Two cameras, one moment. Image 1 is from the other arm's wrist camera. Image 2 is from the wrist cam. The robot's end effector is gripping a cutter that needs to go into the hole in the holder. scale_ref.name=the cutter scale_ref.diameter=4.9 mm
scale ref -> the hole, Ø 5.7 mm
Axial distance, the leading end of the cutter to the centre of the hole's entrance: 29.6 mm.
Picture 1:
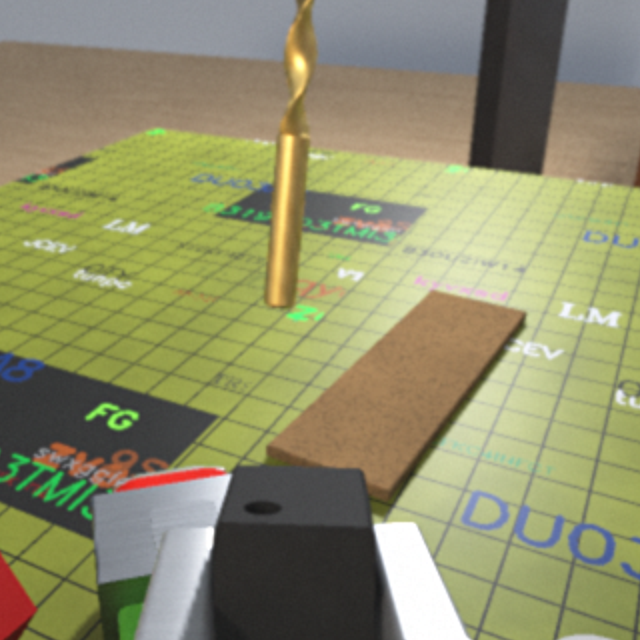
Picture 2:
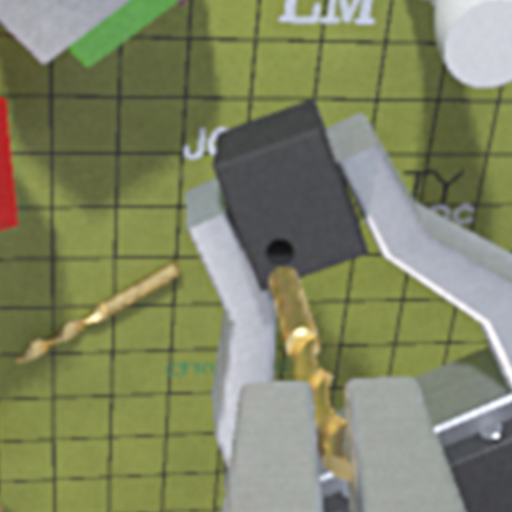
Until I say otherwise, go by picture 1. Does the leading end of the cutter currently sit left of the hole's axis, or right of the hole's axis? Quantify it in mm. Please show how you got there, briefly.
Leading end at [279, 306], hole at [262, 508]
Gap along the axis ≈ 29.6 mm
Pushed straight in, it lands at [277, 495]
Its miss has a component of 14.8 px right
Scale that way ≈ 6.57 px/mm
Offset = 14.8 / 6.57 = 2.3 mm
Answer: Right, 2.3 mm
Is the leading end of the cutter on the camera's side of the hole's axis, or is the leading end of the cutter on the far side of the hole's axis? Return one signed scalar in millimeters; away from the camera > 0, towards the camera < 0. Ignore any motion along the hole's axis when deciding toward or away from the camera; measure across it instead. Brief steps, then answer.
Picture 1: leading end at [279, 306], hole at [262, 508]
Picture 2: leading end at [283, 278], hole at [280, 252]
Let g be the gap along the axis, d the offset away from picture 1's camera, and s the offset to the right in picture 1
s ≈ 2.3 mm
In picture 1 it looks 29.6 mm out along the axis: 0.93 g + 0.36 d = 29.6
In picture 2 it looks 4.4 mm out along the axis: 0.34 g - 0.89 d - 0.32 s = 4.4
Solving: g = 29.7 mm, d = 5.6 mm
Answer: 5.6
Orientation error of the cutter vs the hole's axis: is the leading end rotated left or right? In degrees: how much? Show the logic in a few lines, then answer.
Leading end at [279, 306]
30 mm back along its center line: [296, 102]
If it were straight, that would be at [281, 103]
The difference has a component of 15.3 px right
At about 6.86 px/mm, that's 15.3 / 6.86 = 2.2 mm
Its back end leans asin(2.2 / 30) = 4° that way, so its leading end points left
Answer: Left, 4°
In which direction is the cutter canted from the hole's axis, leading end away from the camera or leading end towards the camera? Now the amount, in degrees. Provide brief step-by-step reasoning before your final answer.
If it were straight, the cutter would be seen about 83° from end-on
It's seen about 80° from end-on
Its back end leans 83 - 80 = 3° towards the camera, so its leading end points away from the camera
Answer: Away, 3°
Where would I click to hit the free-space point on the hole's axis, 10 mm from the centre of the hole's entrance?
[263, 442]
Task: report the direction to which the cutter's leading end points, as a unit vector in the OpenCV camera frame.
[-0.08, 0.98, 0.17]
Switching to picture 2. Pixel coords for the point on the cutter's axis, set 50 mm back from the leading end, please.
[330, 435]
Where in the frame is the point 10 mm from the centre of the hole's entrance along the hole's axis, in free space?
[281, 270]
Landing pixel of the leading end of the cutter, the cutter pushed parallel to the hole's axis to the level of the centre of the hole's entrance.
[279, 223]
